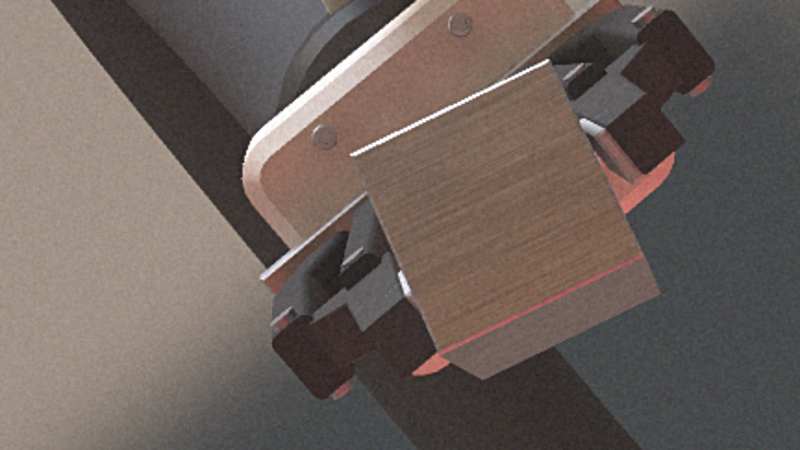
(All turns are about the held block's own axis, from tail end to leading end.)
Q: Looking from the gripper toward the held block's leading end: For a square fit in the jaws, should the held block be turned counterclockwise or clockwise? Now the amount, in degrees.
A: clockwise, 15°

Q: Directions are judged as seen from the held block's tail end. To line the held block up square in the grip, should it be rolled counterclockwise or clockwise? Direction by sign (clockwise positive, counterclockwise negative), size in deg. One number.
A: 15

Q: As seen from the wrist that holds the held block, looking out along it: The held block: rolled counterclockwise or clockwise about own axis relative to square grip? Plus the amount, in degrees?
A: counterclockwise, 15°

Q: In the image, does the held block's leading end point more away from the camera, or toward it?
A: toward

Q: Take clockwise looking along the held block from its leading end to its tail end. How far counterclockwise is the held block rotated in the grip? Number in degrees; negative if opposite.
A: -15
